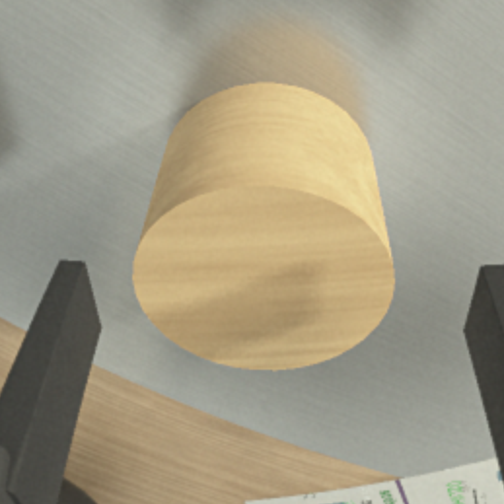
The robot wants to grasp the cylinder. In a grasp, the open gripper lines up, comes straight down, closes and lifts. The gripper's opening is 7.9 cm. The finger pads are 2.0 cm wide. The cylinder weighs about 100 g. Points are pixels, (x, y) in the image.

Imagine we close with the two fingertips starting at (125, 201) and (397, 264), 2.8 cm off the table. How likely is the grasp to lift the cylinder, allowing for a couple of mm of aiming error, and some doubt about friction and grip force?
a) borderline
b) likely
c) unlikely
b
